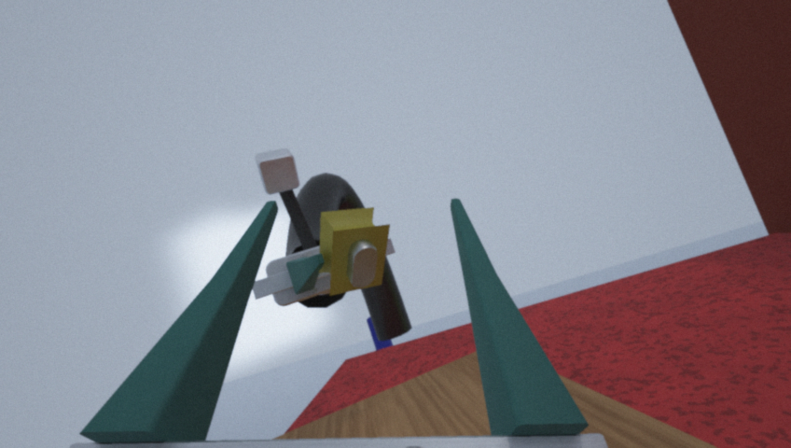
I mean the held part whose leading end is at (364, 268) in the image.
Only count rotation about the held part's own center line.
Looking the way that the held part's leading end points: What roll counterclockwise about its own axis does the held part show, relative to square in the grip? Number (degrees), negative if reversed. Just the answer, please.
10.7
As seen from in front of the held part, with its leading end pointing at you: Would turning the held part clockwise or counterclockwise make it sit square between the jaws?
counterclockwise
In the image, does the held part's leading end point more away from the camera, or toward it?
toward
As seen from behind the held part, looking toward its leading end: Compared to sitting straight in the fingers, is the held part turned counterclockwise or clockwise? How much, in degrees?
counterclockwise, 10.7°
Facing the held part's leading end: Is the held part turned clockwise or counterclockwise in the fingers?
clockwise
